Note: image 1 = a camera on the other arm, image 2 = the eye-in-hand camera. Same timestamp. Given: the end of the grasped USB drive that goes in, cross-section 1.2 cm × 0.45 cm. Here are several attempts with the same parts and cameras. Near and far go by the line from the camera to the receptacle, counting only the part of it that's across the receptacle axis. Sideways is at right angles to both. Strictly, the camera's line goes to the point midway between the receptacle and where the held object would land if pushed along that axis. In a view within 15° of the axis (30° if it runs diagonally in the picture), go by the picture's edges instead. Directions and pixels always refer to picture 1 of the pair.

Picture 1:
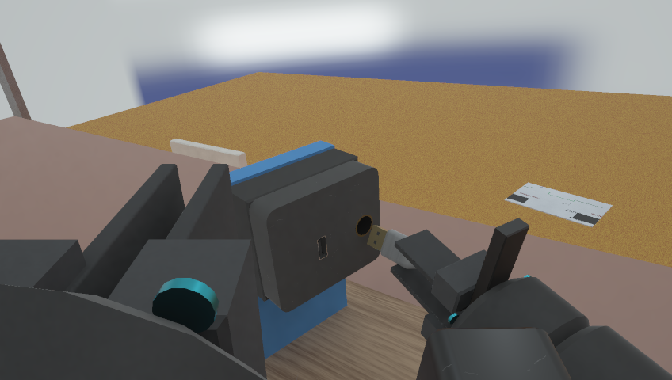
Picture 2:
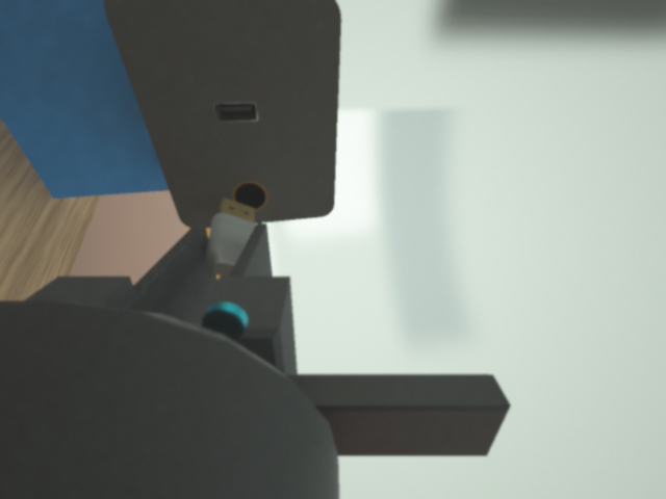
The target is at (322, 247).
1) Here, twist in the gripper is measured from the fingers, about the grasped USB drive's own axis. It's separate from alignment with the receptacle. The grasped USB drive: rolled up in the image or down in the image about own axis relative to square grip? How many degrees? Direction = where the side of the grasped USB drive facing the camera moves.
30° up
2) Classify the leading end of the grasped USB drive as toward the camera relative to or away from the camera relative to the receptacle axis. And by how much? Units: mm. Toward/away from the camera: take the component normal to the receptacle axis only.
27 mm away

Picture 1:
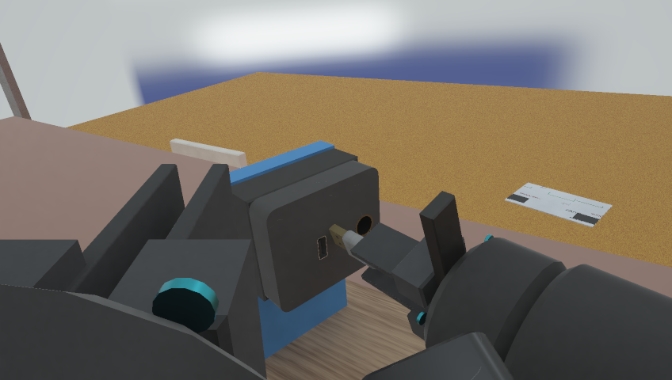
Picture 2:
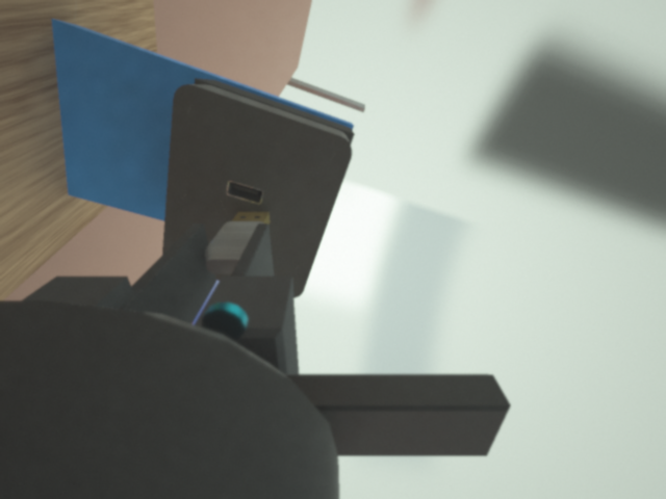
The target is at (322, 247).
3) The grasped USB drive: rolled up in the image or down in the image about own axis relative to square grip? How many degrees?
0°
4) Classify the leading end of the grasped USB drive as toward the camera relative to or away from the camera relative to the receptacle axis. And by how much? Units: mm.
2 mm away

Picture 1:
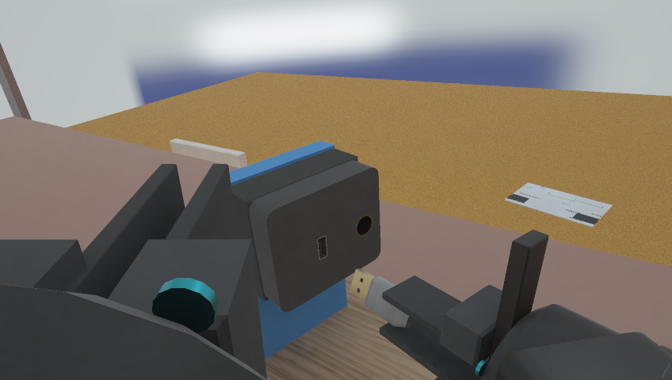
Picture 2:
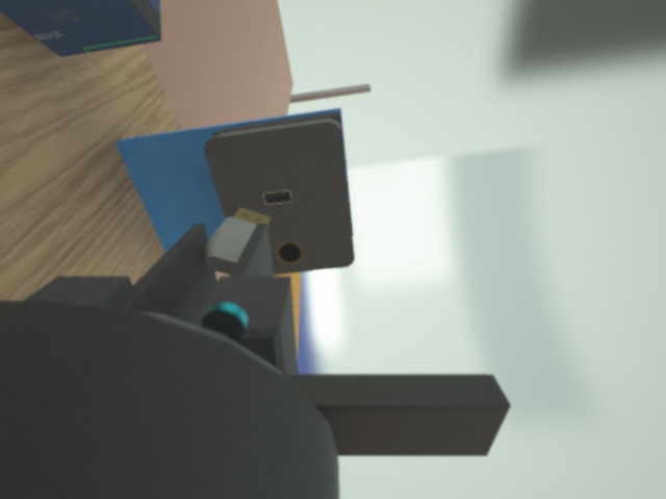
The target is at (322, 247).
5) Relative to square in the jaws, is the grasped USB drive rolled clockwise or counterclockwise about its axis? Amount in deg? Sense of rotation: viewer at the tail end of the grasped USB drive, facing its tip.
20° clockwise
